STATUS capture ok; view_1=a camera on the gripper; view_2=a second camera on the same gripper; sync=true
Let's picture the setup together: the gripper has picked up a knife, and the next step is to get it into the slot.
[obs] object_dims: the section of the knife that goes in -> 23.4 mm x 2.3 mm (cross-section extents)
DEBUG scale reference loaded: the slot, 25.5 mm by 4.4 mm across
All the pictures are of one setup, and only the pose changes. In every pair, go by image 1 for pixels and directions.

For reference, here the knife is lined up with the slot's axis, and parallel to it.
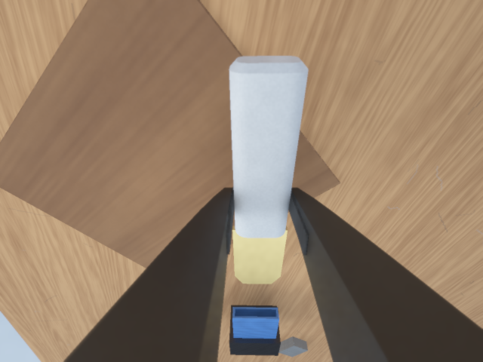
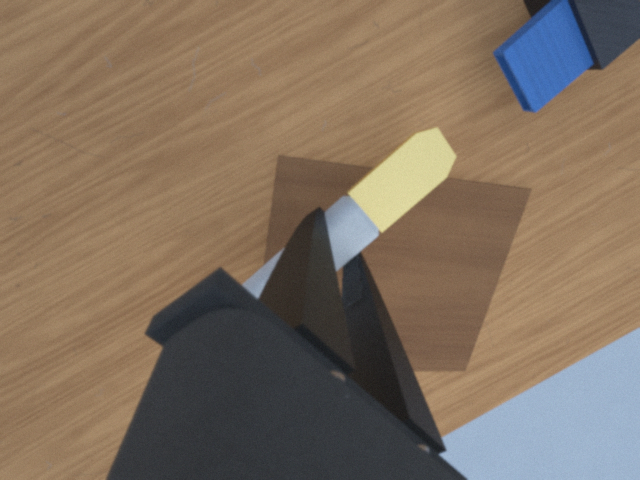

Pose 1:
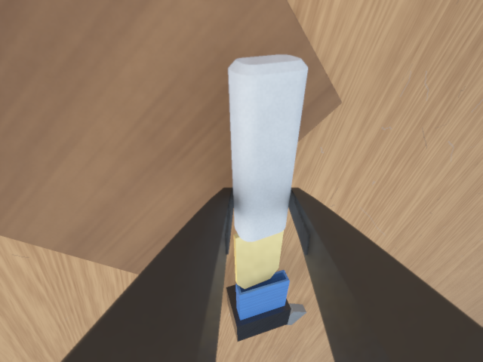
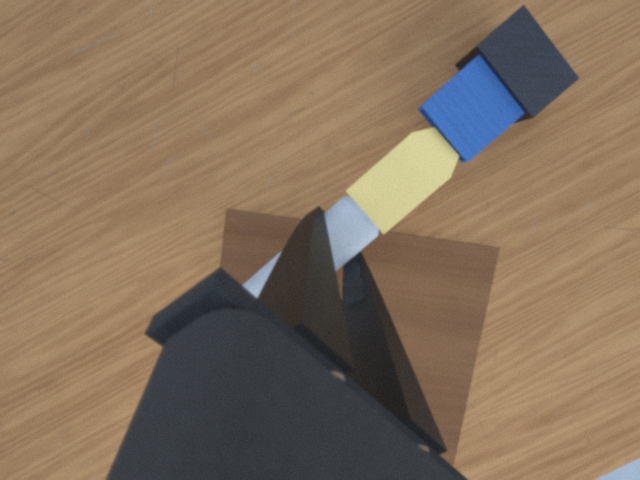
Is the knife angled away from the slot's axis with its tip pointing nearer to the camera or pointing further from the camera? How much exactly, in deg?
nearer, 1 deg

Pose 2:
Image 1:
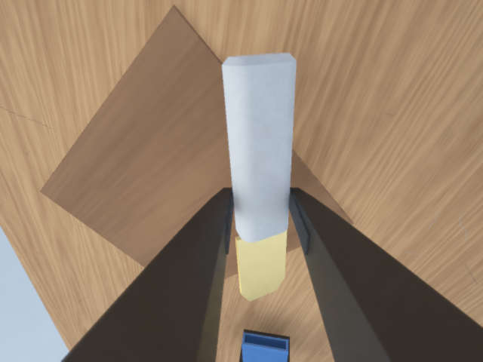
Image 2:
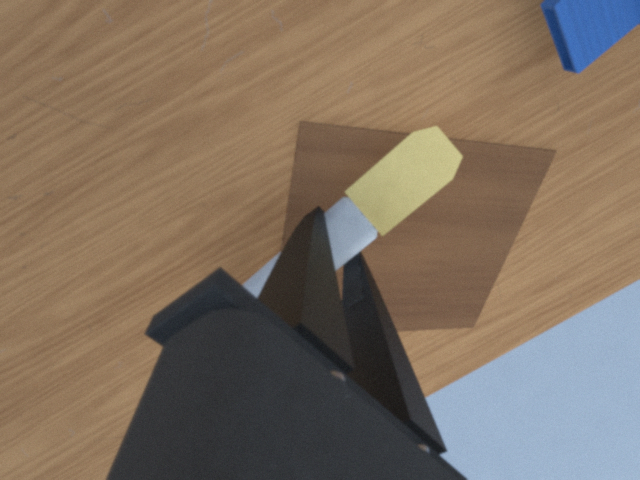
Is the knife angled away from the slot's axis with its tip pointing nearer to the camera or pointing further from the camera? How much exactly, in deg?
nearer, 3 deg

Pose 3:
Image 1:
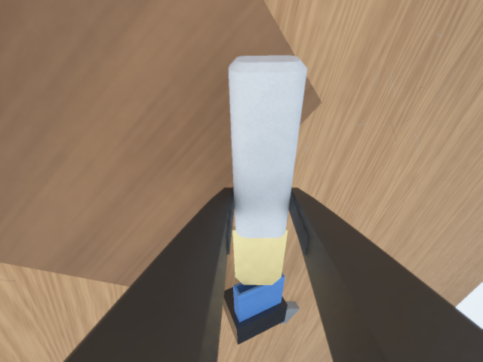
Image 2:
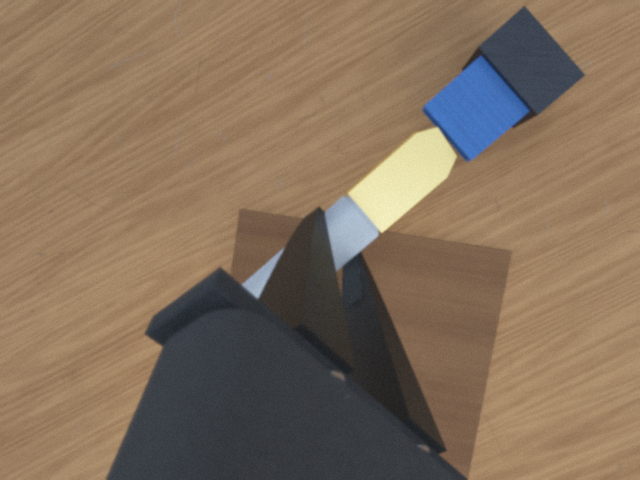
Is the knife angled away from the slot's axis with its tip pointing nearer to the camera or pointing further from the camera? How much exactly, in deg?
0 deg
